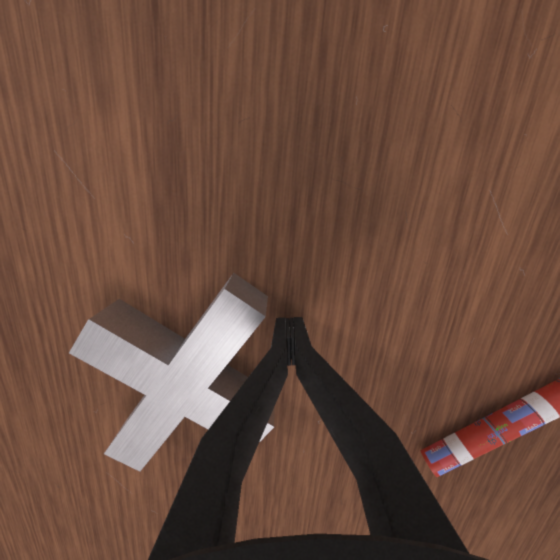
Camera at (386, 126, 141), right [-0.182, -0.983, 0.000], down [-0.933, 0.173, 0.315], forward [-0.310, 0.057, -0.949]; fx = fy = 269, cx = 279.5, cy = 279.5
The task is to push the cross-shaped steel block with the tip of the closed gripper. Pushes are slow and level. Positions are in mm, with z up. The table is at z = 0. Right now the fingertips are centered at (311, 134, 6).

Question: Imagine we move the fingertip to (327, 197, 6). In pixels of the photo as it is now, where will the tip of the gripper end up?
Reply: (173, 323)

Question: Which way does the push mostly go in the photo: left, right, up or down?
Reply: left

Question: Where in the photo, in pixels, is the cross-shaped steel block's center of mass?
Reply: (185, 375)

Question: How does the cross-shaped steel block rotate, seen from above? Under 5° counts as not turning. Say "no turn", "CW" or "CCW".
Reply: CCW

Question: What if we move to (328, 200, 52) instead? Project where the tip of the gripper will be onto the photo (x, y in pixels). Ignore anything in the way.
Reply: (122, 377)

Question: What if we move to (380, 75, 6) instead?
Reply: (389, 181)

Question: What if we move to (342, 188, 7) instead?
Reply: (180, 296)
